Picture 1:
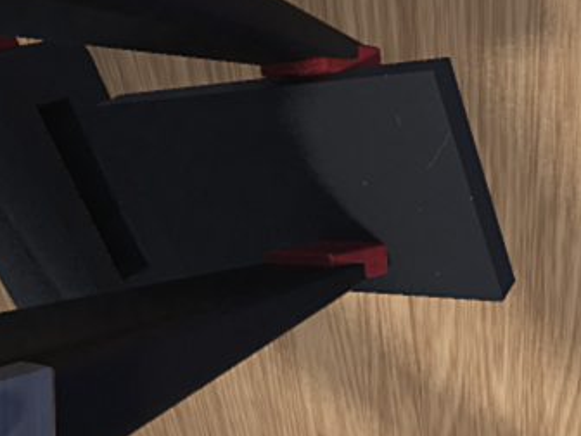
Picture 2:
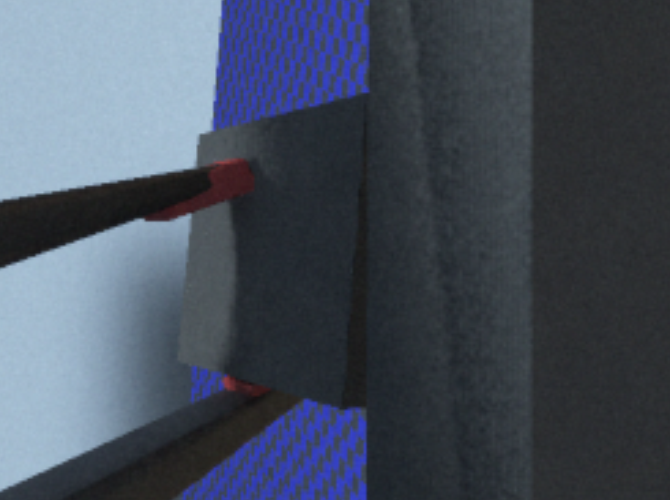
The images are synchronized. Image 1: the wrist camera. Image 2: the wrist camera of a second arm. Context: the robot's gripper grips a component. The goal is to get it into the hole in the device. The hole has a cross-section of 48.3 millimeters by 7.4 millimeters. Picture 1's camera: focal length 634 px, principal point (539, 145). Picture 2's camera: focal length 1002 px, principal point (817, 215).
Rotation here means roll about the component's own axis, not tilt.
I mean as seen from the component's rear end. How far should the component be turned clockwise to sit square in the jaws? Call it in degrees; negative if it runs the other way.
27.4
